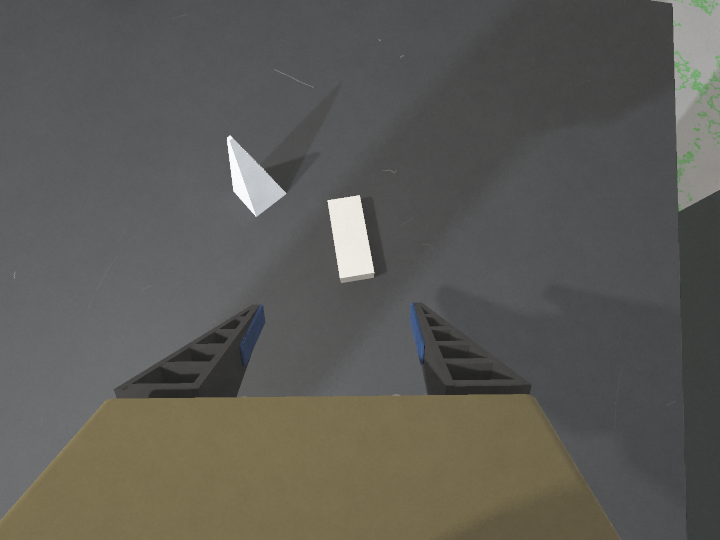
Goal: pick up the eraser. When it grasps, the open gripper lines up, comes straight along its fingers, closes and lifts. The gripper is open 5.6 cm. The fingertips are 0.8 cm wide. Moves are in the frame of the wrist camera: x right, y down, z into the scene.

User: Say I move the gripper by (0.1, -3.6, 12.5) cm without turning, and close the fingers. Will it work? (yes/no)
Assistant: yes
